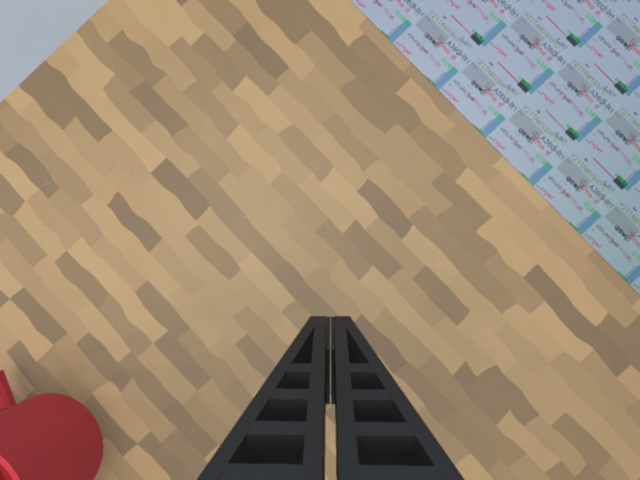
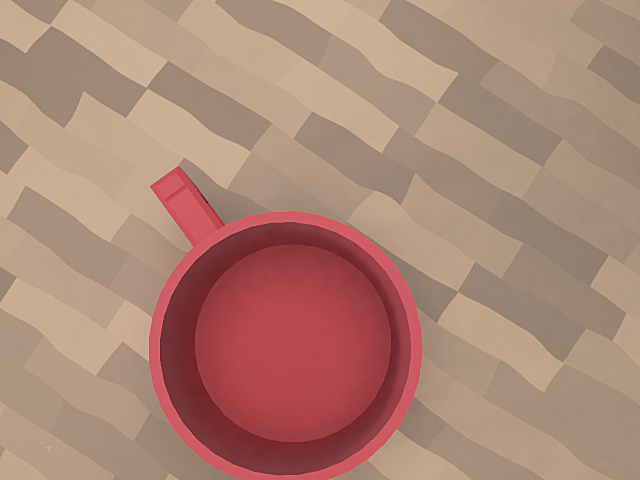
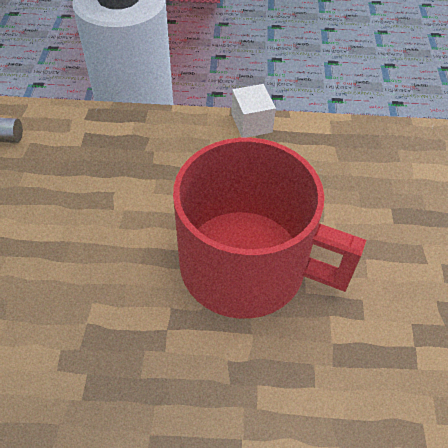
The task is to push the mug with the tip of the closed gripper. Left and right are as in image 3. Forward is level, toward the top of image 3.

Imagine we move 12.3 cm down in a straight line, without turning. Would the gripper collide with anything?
No.
